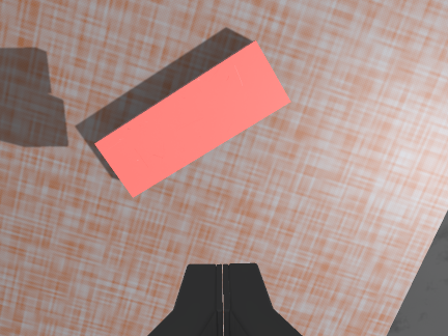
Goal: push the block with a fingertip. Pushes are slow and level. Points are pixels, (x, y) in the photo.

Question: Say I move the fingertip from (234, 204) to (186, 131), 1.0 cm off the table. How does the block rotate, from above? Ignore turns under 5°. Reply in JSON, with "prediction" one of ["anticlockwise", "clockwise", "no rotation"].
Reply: {"prediction": "clockwise"}
